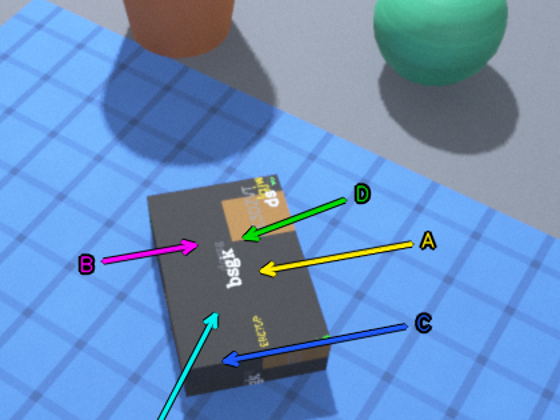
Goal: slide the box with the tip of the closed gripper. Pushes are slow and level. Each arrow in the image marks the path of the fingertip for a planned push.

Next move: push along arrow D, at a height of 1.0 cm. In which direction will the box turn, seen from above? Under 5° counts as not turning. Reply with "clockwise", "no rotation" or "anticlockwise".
anticlockwise

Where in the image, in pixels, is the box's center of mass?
(233, 280)

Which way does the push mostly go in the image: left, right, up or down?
left

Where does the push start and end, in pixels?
From (343, 200) to (245, 237)
